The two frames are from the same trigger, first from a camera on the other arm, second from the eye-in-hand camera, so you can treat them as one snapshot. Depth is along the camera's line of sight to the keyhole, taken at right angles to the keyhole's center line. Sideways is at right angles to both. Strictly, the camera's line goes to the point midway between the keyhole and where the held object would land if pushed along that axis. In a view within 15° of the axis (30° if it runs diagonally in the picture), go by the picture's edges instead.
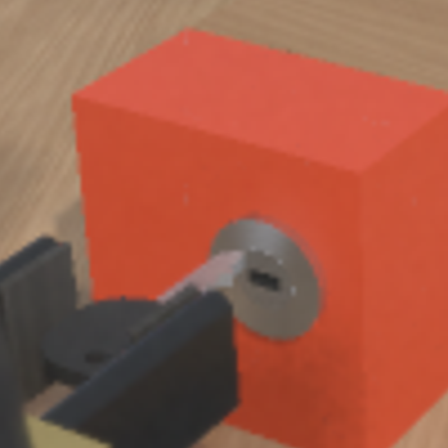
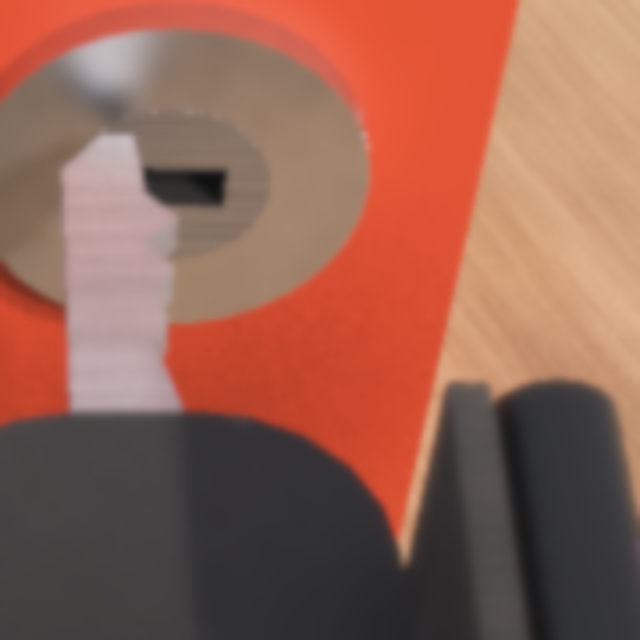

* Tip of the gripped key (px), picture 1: (240, 258)
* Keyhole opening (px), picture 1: (264, 280)
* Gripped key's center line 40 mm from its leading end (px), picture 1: (103, 362)
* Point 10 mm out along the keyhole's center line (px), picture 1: (232, 305)
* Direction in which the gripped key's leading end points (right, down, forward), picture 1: [0.46, -0.42, 0.78]
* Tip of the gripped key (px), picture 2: (115, 152)
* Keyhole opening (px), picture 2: (169, 187)
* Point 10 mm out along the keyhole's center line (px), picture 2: (174, 305)
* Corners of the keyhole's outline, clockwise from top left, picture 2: (113, 166), (227, 168), (223, 206), (111, 204)
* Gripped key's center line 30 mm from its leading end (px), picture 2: (140, 556)
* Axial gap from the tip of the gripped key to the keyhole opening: 2.1 mm
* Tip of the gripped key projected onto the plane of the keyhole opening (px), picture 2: (114, 128)
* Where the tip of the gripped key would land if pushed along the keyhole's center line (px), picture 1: (246, 253)

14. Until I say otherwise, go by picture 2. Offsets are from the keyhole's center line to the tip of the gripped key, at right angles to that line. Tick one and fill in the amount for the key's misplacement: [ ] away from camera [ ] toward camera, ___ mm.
Toward camera, 4.8 mm

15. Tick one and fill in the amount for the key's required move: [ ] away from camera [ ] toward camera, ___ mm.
Away from camera, 4.8 mm

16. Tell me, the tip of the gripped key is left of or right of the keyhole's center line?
Left

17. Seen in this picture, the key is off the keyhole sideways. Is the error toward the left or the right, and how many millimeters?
Toward the left, 3.1 mm

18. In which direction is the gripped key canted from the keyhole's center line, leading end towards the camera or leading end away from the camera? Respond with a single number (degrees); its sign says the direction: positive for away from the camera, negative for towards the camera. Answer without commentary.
1

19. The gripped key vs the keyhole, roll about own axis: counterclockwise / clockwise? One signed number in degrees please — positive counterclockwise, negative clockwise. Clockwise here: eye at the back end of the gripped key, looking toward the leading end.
1

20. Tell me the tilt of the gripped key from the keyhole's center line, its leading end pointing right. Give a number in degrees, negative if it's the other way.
-2

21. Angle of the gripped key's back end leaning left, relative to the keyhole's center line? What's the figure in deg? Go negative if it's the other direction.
-2
